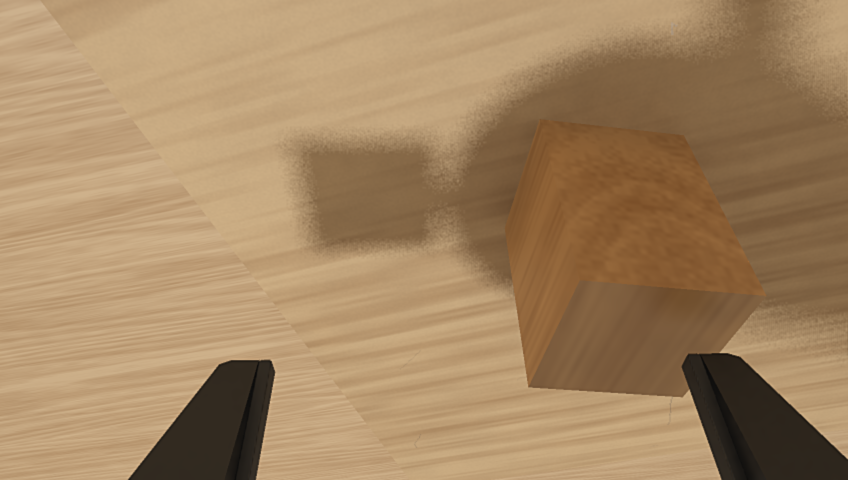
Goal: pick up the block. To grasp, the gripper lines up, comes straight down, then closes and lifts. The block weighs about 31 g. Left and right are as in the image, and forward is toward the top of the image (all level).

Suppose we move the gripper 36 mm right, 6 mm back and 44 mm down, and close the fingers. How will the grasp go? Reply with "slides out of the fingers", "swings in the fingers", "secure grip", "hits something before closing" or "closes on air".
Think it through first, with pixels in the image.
Open fingertips: [462, 217] and [773, 213]
Their height above the table: 8 mm
Way in: clear.
The fingers overlap it by 38 mm from their tips.
Width at the pads: 33 mm
Once gripped, the pads press on it about 5° from head-on.
Weight: about 31 g
Center of mass: [609, 255], 2 mm horizontally from the middle of where it's gripped
The pads can hold that.
Answer: secure grip
